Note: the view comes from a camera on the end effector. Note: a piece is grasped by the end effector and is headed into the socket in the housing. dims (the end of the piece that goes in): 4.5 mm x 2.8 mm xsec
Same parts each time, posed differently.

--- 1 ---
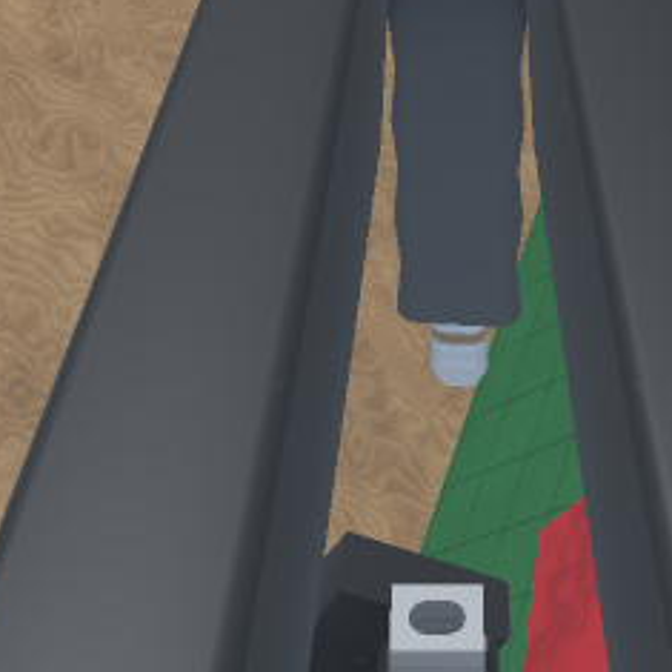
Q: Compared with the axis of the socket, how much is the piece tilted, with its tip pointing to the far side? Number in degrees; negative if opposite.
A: -1
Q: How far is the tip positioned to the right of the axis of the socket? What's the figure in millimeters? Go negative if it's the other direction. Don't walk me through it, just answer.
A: 2.1
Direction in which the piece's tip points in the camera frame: [0.00, 0.83, 0.55]

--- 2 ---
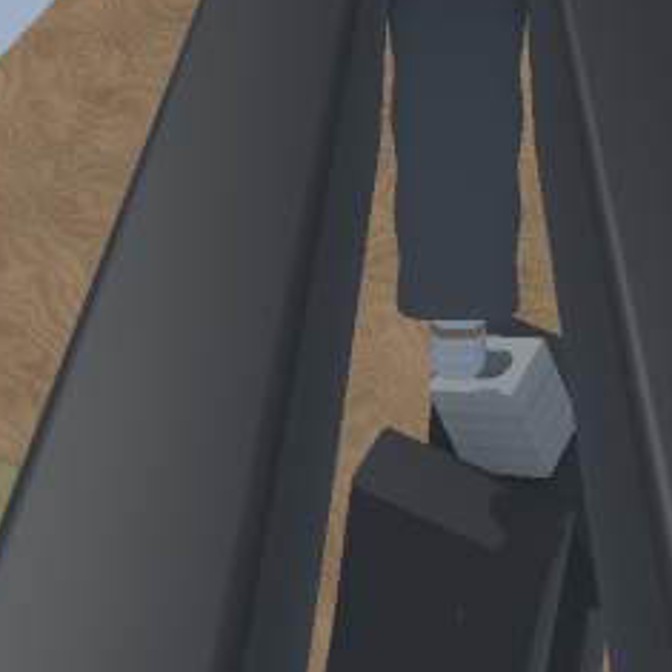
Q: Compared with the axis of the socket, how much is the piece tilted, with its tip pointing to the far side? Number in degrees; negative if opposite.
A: 16
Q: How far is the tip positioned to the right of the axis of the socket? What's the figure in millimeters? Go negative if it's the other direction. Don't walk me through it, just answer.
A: -2.3
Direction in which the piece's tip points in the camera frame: [0.00, 0.83, 0.56]

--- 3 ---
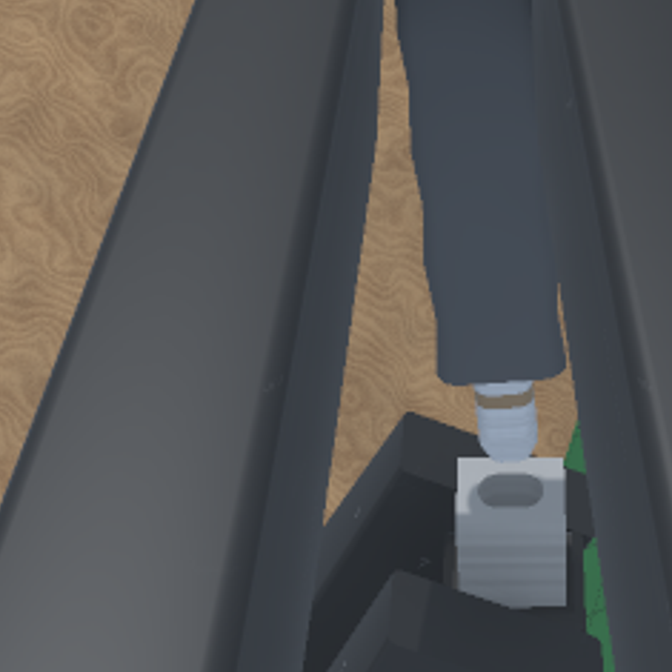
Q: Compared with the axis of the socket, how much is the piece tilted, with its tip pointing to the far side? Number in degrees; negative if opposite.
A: -7
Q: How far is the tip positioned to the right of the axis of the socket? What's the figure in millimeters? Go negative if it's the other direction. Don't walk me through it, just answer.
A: 0.1
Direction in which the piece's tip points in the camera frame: [0.09, 0.92, 0.38]

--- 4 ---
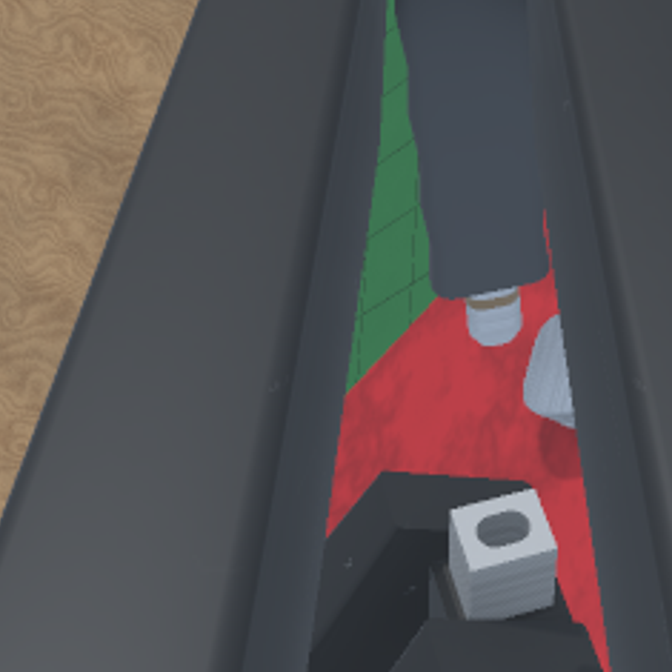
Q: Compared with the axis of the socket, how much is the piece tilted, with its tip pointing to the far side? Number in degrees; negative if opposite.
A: 2
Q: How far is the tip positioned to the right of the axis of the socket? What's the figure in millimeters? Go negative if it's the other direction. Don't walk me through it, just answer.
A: -1.4
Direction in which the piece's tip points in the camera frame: [0.07, 0.78, 0.63]
